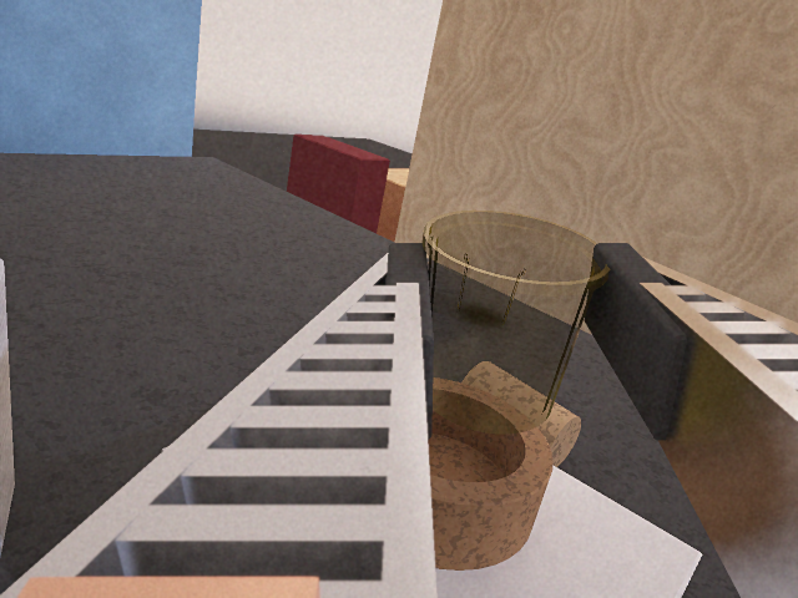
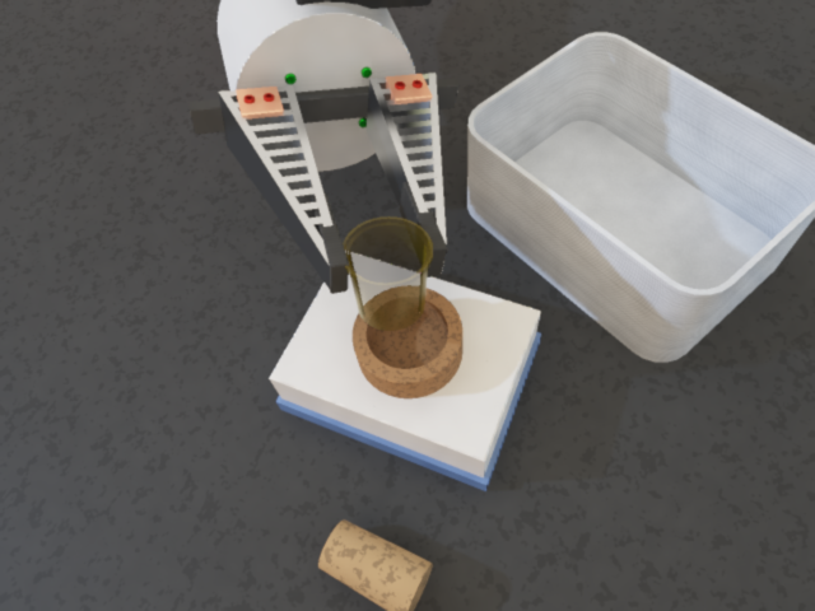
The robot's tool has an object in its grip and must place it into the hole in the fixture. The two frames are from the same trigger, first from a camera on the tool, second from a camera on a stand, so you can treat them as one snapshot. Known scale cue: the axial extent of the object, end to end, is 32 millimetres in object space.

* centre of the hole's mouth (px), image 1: (448, 430)
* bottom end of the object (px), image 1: (484, 389)
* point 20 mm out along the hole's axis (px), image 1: (470, 349)
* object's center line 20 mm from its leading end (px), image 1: (503, 302)
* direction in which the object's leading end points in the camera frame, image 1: [-0.12, 0.88, 0.45]
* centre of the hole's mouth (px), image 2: (407, 331)
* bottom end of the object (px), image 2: (391, 303)
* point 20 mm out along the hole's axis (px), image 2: (403, 307)
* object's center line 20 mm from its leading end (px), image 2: (388, 270)
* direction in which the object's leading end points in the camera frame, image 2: [0.03, 0.60, 0.80]
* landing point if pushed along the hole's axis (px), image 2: (394, 321)
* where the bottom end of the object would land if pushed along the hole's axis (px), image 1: (467, 450)
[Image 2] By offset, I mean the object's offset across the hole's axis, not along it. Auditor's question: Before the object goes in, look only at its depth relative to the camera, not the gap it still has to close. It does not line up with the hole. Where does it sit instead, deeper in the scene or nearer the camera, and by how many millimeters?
Deeper in the scene, 6 mm
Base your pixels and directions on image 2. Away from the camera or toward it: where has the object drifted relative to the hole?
Away from it
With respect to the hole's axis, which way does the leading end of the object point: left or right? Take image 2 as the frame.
left
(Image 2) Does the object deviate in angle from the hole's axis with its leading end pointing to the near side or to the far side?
near side
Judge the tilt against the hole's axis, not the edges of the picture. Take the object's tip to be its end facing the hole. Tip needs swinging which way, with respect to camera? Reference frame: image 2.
Away from the camera.
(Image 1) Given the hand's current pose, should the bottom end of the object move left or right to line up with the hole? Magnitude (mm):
5 mm left
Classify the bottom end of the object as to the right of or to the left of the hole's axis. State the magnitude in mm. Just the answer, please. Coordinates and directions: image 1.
5 mm right
